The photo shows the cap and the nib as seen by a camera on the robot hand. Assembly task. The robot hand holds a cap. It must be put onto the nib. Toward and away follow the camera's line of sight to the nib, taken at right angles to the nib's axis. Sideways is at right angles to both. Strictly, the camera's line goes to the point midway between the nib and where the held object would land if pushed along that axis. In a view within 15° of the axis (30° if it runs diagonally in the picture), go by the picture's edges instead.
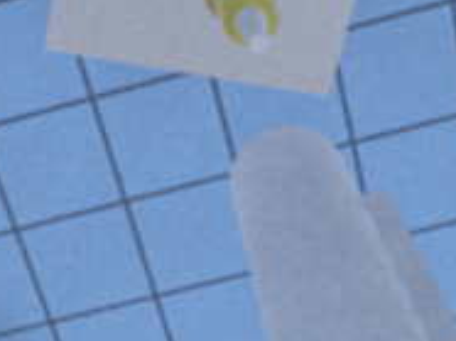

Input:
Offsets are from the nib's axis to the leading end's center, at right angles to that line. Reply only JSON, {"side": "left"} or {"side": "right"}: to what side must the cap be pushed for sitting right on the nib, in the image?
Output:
{"side": "right"}
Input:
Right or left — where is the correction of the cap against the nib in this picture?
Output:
Right
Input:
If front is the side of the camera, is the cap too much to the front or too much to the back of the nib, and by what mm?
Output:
Too much to the back, 4.9 mm.
